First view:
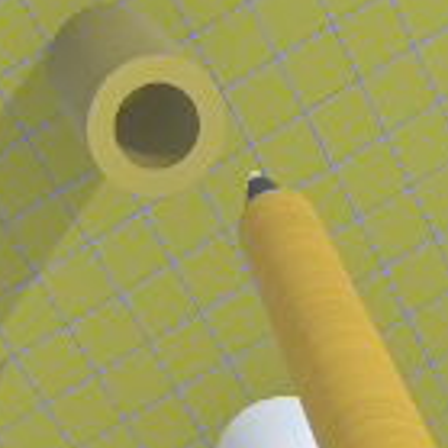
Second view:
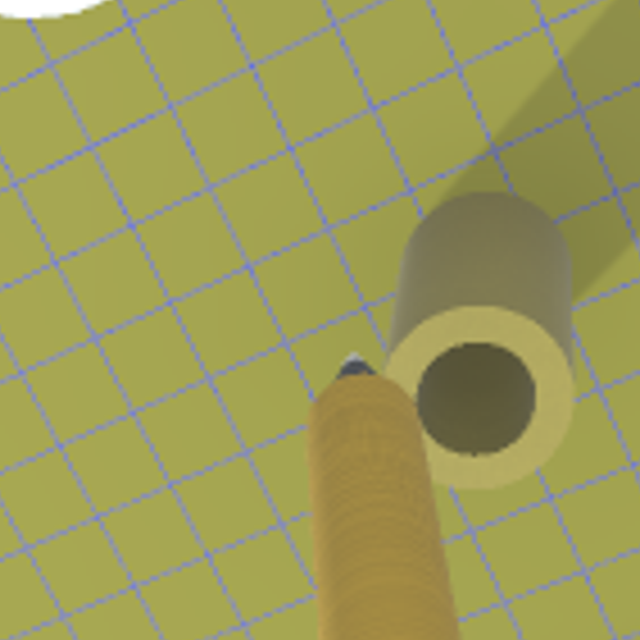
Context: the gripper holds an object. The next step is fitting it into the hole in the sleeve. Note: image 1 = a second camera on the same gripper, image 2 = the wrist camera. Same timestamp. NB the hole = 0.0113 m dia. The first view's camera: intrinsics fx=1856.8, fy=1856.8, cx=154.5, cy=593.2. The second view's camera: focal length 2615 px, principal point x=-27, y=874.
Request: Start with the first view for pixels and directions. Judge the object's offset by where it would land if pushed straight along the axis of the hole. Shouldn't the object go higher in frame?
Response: Yes
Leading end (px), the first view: x=253, y=174
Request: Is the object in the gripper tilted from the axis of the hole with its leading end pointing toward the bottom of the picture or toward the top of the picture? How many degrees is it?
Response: Up, 3 degrees
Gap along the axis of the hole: 5.8 mm
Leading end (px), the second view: x=353, y=358
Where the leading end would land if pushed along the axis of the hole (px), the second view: x=357, y=337
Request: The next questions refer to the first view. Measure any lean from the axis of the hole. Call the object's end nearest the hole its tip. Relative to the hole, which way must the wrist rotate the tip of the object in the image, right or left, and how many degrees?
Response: Left, 6 degrees
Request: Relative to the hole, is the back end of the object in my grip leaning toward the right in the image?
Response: No
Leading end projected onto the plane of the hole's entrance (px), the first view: x=243, y=163
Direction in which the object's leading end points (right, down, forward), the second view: [0.09, -0.46, 0.88]
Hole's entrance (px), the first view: x=156, y=126
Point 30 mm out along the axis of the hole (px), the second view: x=467, y=523
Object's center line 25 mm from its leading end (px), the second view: x=364, y=445
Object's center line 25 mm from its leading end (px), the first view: x=283, y=240
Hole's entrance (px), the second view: x=475, y=399
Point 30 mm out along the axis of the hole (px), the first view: x=206, y=187
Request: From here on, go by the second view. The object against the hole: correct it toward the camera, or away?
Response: away
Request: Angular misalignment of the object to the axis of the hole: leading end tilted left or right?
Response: Left
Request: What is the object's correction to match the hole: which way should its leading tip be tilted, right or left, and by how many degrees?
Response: Right, 5 degrees
